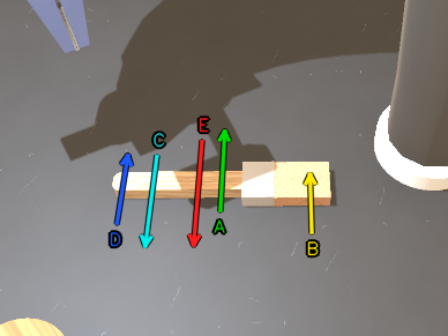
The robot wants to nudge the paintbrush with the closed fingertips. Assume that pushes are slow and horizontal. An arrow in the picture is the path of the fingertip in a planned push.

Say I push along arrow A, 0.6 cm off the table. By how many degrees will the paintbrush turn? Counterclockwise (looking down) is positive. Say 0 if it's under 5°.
-50

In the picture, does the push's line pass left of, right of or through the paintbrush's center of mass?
Left of it

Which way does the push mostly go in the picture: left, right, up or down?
up

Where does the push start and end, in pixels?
From [220, 210] to [224, 131]
